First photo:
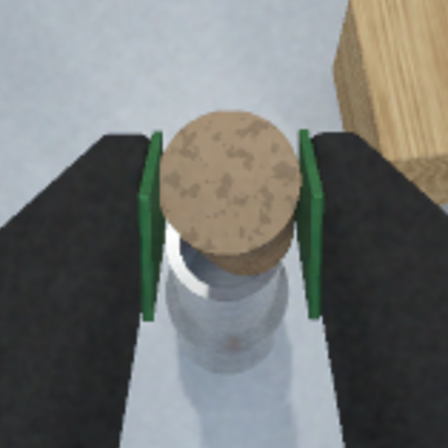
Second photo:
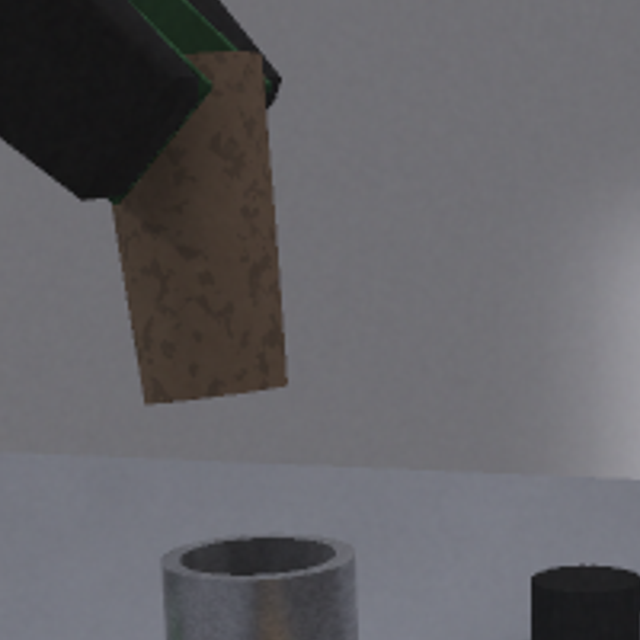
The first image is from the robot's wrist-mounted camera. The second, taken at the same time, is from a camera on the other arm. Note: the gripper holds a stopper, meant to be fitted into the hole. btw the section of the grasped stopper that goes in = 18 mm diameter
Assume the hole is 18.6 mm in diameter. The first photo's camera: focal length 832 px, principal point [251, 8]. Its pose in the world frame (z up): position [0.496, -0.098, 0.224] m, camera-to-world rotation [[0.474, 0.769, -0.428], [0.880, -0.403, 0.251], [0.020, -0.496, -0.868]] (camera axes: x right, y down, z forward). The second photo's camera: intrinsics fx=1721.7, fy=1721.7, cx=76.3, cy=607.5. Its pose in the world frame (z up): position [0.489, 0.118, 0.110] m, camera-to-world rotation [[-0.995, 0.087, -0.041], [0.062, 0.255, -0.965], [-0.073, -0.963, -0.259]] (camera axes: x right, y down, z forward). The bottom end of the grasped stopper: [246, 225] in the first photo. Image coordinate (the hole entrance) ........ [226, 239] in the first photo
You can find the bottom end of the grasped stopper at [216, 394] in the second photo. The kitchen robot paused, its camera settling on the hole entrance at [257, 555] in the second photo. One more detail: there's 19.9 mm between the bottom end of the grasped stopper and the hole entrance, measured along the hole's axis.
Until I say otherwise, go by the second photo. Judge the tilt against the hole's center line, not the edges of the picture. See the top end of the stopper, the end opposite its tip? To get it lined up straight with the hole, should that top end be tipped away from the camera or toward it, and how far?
Toward the camera, 6 degrees.
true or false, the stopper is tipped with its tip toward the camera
true
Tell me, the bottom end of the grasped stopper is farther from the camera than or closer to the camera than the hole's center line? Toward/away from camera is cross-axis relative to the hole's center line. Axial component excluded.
closer
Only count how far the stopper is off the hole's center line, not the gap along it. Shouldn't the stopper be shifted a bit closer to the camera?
No
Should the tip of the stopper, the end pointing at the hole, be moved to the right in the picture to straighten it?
No
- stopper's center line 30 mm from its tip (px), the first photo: [232, 189]
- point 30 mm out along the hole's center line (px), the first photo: [224, 191]
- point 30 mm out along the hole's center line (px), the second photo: [245, 301]
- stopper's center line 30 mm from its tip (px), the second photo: [183, 128]
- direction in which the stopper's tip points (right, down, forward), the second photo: [0.13, 0.98, 0.14]
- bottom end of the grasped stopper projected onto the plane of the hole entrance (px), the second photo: [224, 562]
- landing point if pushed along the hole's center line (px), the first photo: [245, 253]
